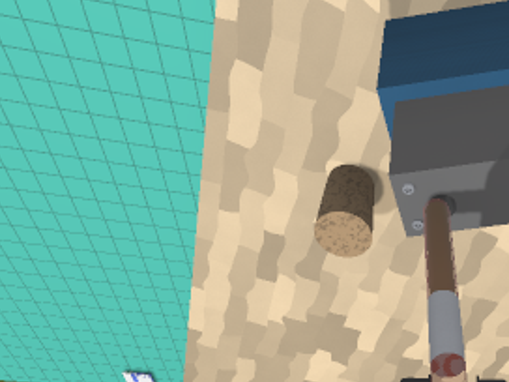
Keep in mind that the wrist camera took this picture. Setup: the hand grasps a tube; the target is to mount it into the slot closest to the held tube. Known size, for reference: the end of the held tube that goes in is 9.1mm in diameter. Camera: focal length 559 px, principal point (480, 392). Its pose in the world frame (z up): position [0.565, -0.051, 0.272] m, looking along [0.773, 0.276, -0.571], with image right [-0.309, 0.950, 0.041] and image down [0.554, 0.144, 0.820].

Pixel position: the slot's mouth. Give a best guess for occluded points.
(442, 206)
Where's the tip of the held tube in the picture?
(436, 209)
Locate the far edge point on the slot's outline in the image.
(442, 218)
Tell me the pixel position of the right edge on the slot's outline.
(456, 207)
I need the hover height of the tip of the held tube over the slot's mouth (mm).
3.4 mm
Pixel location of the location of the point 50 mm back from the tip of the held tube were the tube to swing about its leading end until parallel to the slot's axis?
(435, 316)
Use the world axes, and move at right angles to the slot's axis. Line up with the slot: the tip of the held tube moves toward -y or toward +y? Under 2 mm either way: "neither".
+y
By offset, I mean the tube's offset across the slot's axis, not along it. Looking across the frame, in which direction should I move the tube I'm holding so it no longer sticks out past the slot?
To the right.
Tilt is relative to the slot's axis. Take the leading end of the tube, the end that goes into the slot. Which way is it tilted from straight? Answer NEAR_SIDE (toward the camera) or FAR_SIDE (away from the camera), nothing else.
FAR_SIDE
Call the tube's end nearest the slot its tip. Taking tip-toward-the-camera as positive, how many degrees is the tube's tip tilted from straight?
-7 degrees
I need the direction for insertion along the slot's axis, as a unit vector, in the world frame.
[0.00, 0.00, -1.00]
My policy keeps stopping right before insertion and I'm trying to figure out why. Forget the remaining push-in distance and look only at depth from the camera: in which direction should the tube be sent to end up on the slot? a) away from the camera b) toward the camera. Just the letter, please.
a
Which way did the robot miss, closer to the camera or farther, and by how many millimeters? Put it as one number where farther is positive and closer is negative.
-1.5 mm
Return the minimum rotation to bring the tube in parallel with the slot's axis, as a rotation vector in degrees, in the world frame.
[1, 7, 0]
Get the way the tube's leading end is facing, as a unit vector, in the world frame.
[0.12, -0.01, -0.99]
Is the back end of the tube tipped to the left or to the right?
right
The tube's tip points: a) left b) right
a
